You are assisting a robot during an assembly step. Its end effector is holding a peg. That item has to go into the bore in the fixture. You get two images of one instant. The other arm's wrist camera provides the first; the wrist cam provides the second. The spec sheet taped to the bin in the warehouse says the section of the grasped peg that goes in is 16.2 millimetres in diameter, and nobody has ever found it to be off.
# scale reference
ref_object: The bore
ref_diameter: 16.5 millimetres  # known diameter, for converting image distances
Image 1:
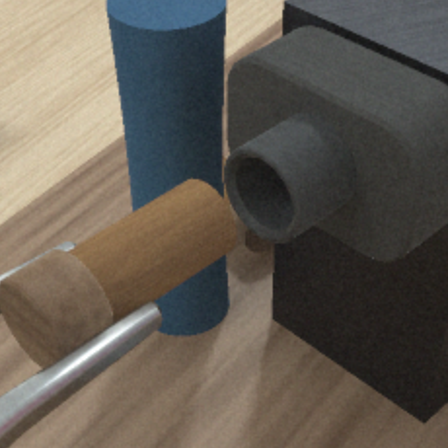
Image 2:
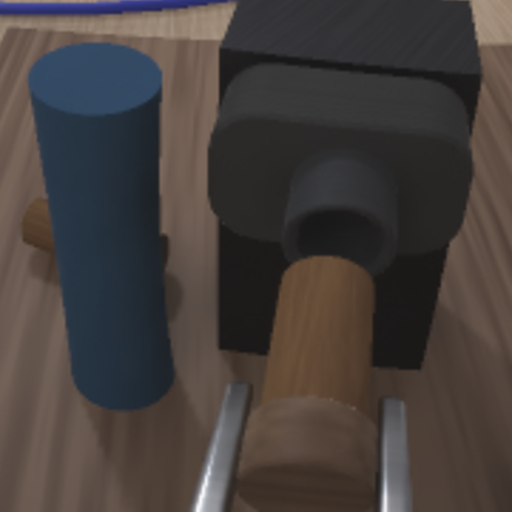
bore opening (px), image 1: (259, 197)
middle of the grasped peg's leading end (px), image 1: (207, 216)
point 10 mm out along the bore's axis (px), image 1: (224, 219)
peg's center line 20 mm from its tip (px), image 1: (129, 264)
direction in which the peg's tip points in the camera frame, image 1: [0.72, -0.50, 0.48]
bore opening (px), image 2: (338, 246)
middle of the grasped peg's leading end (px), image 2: (327, 288)
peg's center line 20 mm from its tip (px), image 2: (318, 374)
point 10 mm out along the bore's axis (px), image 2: (335, 283)
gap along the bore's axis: 13.4 mm
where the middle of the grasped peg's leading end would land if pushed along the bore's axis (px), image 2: (333, 238)
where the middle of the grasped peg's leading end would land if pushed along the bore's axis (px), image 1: (255, 186)
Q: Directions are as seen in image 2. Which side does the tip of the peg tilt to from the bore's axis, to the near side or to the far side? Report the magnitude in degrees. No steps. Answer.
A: 0°
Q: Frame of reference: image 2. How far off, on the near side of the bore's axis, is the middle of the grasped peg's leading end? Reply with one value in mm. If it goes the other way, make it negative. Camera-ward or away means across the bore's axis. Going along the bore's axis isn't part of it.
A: +2.1
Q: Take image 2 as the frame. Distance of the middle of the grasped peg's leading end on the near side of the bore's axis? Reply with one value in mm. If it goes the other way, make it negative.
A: +2.1
